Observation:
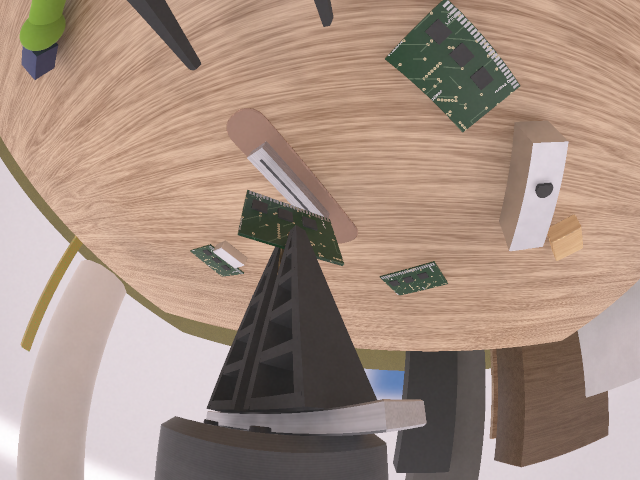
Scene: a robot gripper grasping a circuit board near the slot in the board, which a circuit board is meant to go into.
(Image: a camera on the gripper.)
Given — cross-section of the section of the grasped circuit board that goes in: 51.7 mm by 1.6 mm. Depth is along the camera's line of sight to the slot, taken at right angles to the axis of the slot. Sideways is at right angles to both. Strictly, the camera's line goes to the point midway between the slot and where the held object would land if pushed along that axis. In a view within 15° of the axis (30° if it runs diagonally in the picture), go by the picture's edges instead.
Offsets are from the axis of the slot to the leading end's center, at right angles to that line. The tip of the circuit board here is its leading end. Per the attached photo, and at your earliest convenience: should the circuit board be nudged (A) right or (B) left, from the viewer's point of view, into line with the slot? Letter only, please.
B
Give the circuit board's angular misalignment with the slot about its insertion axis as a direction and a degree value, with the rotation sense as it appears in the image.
anticlockwise 27.4 deg
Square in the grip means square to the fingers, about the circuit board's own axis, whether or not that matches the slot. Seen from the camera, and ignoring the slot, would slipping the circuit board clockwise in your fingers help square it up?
Yes
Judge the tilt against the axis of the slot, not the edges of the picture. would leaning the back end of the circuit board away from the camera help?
yes
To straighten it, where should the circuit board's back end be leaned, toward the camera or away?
It should be leaned away from the camera.
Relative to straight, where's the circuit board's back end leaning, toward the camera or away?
It's leaning toward the camera.
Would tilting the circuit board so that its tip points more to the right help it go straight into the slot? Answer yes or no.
yes
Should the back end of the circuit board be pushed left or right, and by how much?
Left, 12.3°
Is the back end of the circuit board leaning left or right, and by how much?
Right, 12.3°
